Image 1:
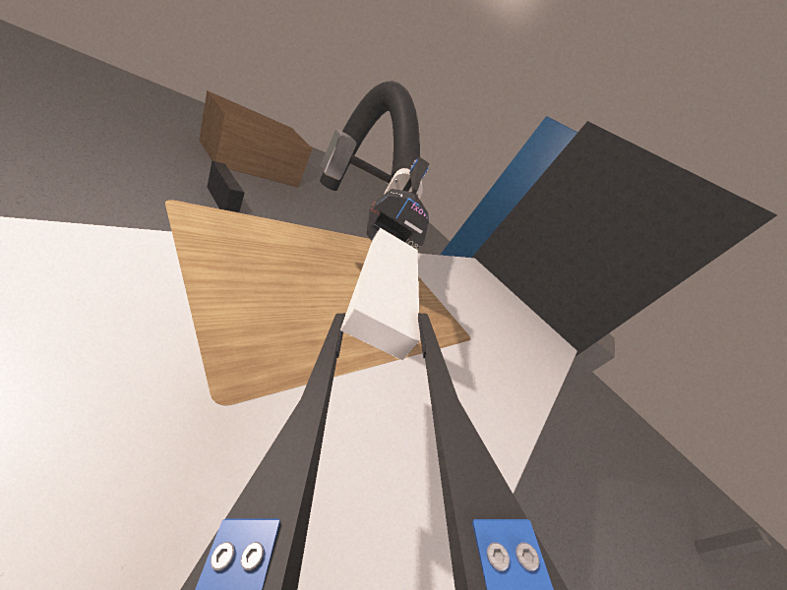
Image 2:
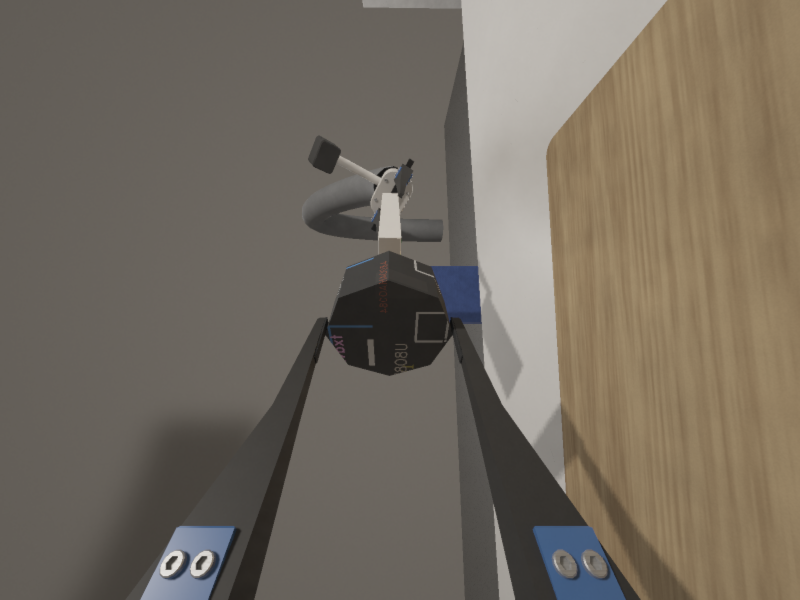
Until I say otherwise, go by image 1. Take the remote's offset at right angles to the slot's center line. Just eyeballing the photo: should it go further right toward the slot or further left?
It should go further left.
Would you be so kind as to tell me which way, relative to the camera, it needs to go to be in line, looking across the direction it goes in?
Away from the camera
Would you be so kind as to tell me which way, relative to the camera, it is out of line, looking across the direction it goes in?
Toward the camera
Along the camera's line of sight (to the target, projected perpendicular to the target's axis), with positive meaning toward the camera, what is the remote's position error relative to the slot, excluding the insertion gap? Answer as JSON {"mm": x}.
{"mm": 4.0}
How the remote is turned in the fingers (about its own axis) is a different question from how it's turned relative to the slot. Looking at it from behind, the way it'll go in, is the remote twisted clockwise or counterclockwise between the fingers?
clockwise
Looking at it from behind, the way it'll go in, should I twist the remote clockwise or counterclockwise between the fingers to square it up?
counterclockwise
